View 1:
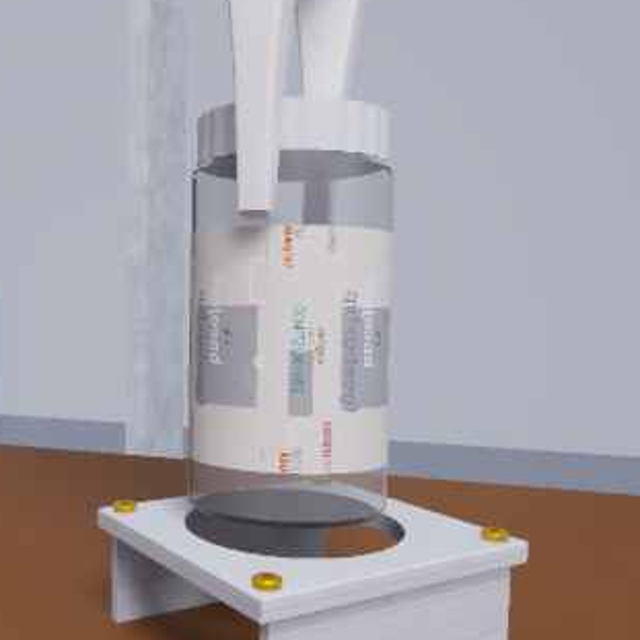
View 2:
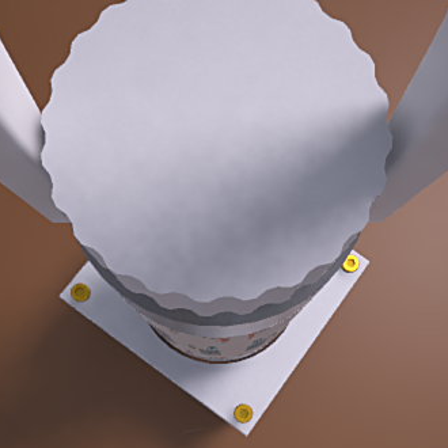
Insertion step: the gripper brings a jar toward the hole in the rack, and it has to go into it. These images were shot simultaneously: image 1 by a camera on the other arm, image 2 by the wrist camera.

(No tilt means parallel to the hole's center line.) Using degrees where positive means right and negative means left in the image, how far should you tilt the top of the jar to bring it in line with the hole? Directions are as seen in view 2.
3°
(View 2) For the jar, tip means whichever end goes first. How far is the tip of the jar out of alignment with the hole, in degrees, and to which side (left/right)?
3 degrees, right
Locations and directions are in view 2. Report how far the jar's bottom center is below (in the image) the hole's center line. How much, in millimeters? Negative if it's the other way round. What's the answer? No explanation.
2.1
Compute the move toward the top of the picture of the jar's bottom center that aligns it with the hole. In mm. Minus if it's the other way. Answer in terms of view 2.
2.1
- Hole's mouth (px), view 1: x=292, y=523
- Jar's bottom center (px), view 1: x=284, y=506
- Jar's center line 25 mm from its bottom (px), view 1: x=286, y=411
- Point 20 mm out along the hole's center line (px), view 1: x=293, y=448
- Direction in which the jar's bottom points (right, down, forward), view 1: [-0.01, 1.00, 0.03]
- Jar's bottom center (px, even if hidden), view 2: x=219, y=286
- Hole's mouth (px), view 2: x=219, y=283
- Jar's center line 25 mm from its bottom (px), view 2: x=219, y=267
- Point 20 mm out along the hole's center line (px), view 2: x=221, y=268
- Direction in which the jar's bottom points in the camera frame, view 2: [0.00, 0.14, 0.99]
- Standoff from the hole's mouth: 4.3 mm
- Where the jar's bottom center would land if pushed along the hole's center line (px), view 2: x=219, y=289
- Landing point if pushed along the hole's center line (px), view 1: x=284, y=522
